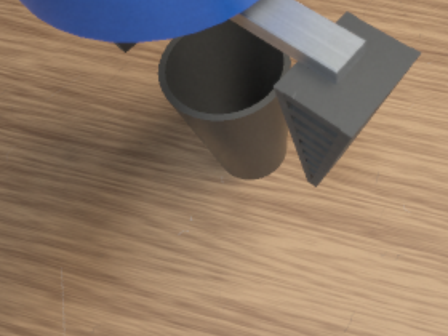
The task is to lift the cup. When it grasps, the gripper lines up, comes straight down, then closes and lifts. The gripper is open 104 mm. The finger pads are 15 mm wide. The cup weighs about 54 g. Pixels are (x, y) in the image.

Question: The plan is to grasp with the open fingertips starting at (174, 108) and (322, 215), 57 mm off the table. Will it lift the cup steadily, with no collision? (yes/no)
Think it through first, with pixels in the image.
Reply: Way in: a finger hits the cup at (160, 65).
Answer: no
